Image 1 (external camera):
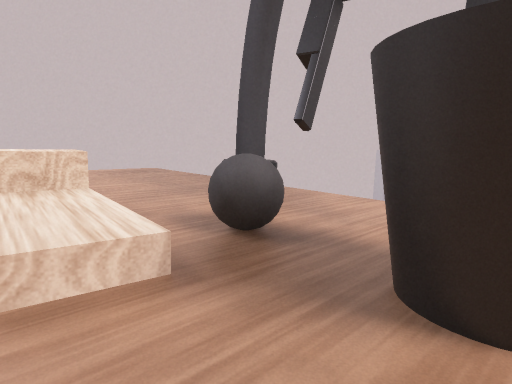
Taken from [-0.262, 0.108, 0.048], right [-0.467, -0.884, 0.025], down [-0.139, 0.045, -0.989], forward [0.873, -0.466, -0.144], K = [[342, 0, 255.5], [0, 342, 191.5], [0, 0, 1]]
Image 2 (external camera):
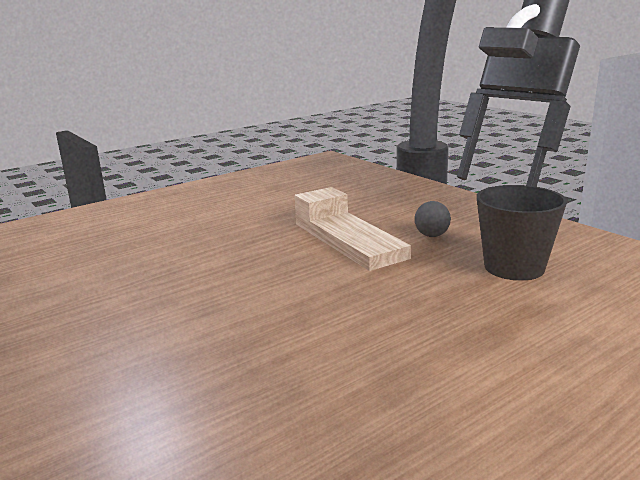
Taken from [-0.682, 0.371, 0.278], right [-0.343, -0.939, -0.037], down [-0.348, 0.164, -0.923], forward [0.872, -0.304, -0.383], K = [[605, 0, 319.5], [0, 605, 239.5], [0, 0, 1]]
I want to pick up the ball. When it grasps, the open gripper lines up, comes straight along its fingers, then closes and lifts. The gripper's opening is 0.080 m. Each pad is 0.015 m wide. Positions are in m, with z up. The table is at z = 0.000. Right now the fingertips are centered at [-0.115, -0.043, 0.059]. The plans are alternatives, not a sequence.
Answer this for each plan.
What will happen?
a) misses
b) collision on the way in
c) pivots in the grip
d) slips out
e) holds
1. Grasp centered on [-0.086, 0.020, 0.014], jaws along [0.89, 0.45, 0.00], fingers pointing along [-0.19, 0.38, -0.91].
e
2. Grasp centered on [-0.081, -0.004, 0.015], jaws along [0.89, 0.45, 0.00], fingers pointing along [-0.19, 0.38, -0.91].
a
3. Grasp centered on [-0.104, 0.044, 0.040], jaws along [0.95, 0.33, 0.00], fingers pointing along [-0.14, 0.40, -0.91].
a
